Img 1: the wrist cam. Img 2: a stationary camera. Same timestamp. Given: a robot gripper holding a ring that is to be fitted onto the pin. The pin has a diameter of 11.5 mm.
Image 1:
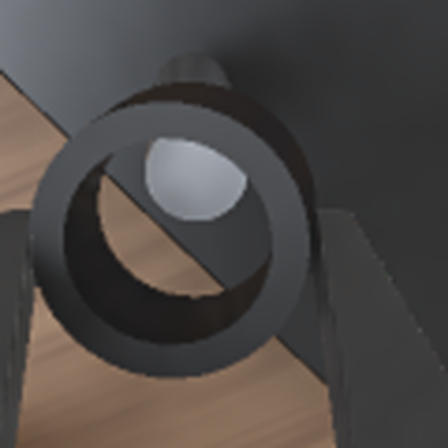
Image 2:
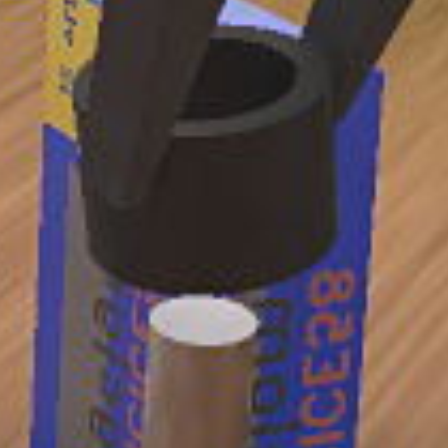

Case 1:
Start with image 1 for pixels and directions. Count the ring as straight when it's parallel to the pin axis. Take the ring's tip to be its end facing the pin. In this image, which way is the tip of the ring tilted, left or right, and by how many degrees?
Right, 8 degrees
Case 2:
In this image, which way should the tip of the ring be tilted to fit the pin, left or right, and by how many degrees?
Left, 8 degrees
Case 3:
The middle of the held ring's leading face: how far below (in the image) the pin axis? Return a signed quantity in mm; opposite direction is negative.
1.2
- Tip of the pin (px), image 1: x=196, y=171
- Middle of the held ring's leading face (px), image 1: x=190, y=206
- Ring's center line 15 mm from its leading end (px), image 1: x=171, y=236
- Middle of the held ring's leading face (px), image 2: x=213, y=235
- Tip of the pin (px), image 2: x=203, y=320
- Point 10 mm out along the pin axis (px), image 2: x=209, y=235
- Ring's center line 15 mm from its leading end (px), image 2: x=203, y=106
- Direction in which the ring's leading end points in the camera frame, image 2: [0.03, 0.89, 0.46]
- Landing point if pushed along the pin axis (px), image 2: x=207, y=326
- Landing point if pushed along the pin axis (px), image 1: x=189, y=182
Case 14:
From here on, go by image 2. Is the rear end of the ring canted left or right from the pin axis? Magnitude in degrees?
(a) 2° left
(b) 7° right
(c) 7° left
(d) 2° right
c
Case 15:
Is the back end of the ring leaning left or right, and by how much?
Left, 7°
